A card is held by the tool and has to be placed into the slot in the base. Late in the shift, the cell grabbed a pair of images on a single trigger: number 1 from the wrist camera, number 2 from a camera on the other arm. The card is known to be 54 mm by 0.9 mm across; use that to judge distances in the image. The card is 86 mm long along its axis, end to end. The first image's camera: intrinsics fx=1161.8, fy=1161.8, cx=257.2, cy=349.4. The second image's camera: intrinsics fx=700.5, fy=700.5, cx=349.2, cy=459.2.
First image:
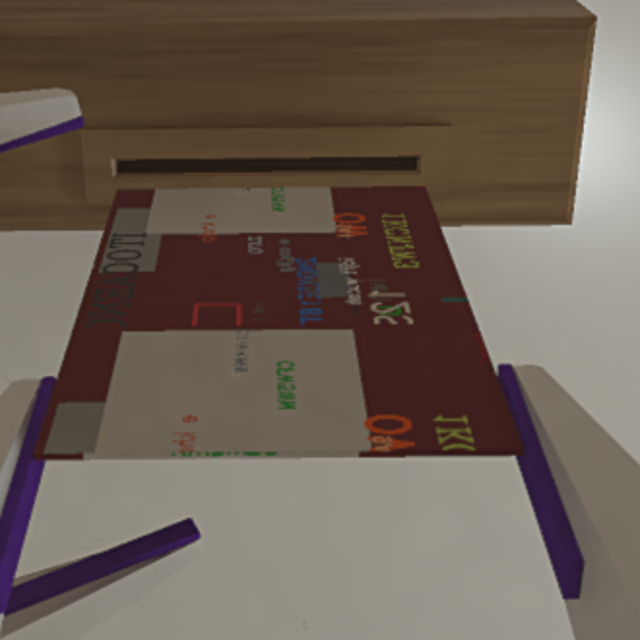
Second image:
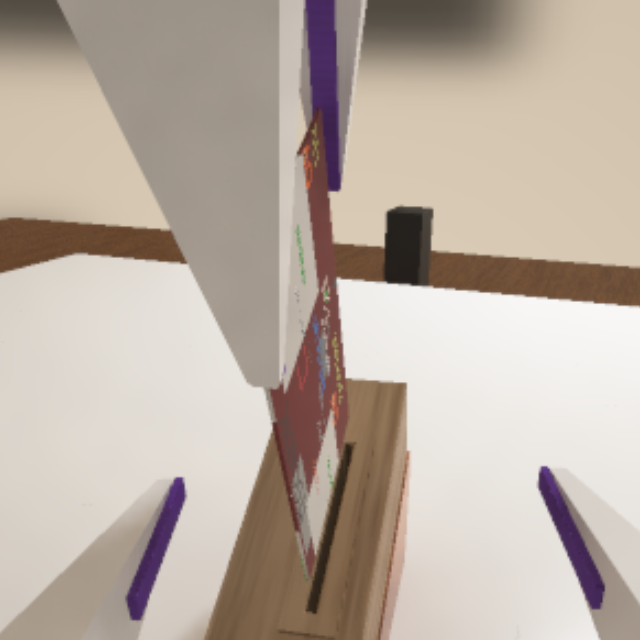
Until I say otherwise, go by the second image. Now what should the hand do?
It's lined up and straight, so guide it straight in.
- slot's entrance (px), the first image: (266, 166)
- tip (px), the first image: (271, 189)
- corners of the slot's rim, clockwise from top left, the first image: (114, 160), (418, 157), (417, 171), (115, 174)
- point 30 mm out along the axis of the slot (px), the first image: (267, 226)
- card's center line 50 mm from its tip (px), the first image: (274, 313)
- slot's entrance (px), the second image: (331, 520)
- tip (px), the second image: (329, 491)
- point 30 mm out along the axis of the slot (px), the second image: (321, 448)
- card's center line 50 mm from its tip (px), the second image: (309, 345)
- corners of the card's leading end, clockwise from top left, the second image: (345, 419), (348, 420), (311, 577), (307, 576)
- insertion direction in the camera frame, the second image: [0.06, 0.64, 0.77]
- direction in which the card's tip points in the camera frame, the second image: [0.06, 0.64, 0.77]
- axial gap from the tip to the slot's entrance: 12.0 mm
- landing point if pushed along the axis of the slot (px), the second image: (333, 517)
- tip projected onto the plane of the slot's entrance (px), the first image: (270, 167)
